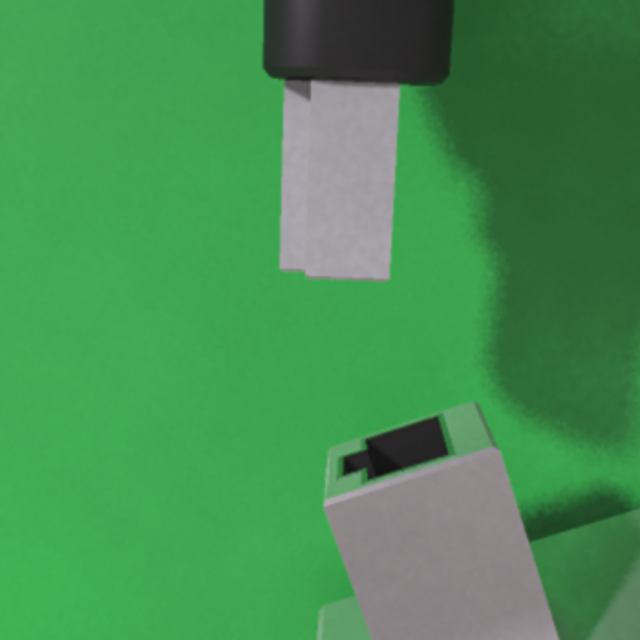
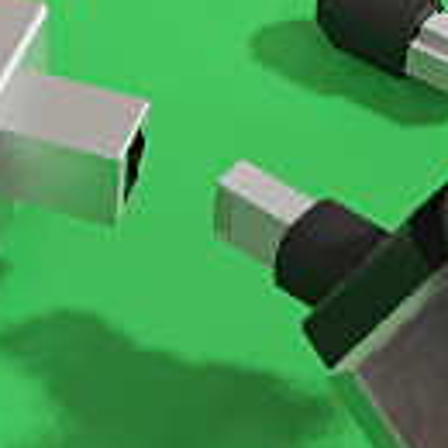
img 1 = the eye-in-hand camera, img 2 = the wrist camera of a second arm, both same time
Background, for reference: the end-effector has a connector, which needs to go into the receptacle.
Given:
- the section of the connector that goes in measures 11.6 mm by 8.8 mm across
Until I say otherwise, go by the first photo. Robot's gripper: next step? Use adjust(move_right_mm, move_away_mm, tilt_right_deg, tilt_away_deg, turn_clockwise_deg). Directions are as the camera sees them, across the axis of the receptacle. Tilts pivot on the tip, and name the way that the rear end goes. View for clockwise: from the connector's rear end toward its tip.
adjust(-0.2, -1.1, -21, 2, 0)
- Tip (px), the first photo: (347, 269)
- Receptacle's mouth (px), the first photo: (404, 446)
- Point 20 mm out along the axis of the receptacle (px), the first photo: (329, 225)
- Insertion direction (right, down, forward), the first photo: [0.32, 0.91, 0.26]
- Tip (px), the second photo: (225, 195)
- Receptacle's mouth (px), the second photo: (132, 165)
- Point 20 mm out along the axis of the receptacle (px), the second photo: (251, 197)
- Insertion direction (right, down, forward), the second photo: [-0.92, -0.29, 0.26]
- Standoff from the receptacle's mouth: 16 mm
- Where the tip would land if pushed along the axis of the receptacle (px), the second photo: (131, 170)
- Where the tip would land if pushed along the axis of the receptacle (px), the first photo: (405, 442)
